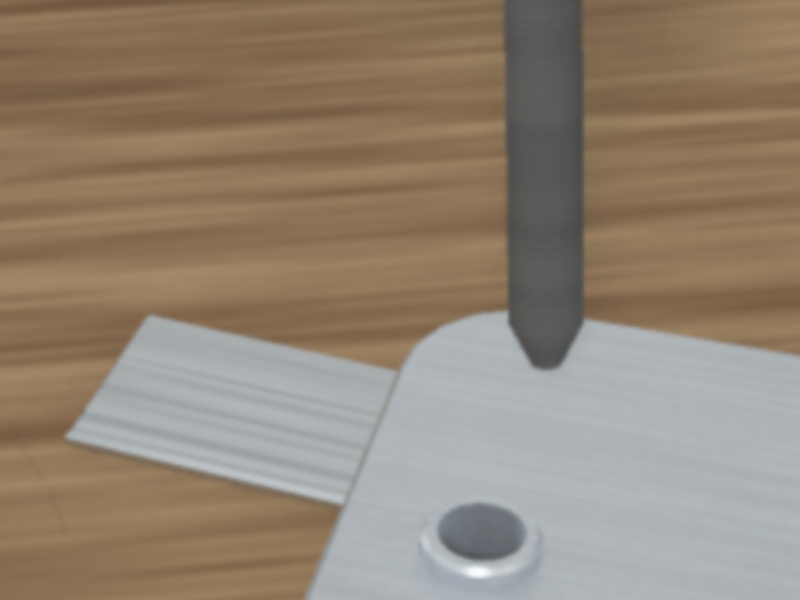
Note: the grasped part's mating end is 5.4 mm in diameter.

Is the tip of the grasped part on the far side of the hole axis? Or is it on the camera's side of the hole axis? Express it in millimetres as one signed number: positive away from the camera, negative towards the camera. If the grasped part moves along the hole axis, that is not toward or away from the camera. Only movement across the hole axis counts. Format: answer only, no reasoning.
1.5
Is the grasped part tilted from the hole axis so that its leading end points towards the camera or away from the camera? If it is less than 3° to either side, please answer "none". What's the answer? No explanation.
Towards
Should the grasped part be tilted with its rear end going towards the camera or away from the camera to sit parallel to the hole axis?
Towards
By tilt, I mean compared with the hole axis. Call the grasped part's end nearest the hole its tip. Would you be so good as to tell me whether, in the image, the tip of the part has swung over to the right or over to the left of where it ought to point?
It has swung 5° over to the right.
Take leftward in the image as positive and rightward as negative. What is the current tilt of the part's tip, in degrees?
-5°
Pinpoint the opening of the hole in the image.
(481, 531)
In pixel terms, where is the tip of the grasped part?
(546, 364)
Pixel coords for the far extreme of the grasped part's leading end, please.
(547, 358)
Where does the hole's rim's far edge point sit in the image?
(484, 503)
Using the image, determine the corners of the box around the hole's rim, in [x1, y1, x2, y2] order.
[437, 503, 526, 561]
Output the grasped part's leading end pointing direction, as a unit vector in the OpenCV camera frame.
[0.05, 0.92, 0.38]
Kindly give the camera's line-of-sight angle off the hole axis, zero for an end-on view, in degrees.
50°
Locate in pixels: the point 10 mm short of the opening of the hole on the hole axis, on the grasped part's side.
(488, 428)
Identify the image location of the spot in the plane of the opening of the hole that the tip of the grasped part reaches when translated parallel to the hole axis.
(533, 523)
